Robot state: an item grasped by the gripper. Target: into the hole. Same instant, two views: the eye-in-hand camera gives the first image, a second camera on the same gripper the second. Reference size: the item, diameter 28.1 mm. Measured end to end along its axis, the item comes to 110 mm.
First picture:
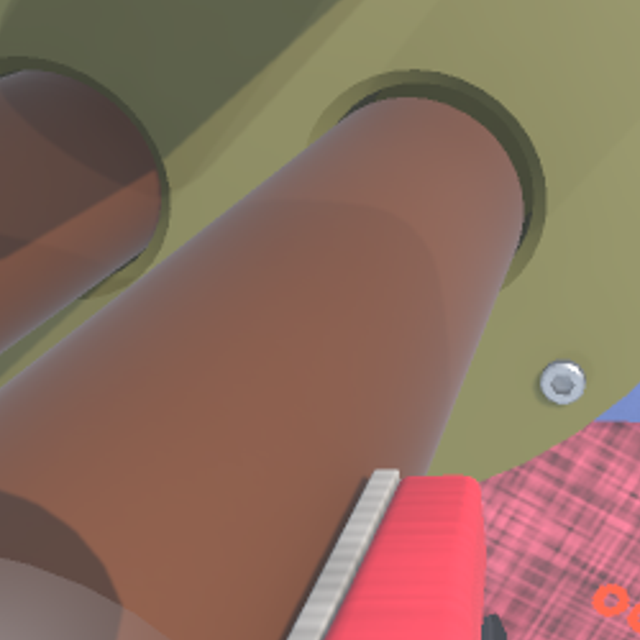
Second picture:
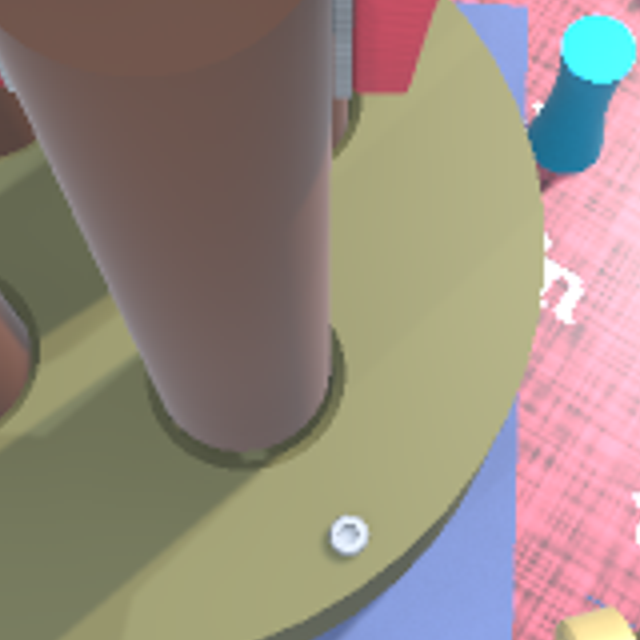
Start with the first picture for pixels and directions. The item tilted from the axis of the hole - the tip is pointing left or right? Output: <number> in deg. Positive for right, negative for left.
-1
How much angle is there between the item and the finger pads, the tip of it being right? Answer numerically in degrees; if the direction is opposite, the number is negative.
-1
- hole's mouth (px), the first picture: (424, 195)
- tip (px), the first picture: (416, 205)
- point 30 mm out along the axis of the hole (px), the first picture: (371, 263)
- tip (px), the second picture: (242, 367)
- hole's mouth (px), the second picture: (246, 373)
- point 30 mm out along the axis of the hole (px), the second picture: (230, 309)
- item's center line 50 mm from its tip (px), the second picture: (215, 240)
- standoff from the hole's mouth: 4.1 mm
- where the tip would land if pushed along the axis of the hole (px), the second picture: (244, 375)
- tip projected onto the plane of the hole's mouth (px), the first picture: (422, 197)
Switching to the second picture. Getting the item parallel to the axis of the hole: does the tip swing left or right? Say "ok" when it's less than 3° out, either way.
ok
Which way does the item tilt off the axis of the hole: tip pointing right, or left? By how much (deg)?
left, 1°
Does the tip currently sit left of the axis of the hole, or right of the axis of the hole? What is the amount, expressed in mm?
left, 0.3 mm
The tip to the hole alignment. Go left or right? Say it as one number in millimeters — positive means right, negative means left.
0.3
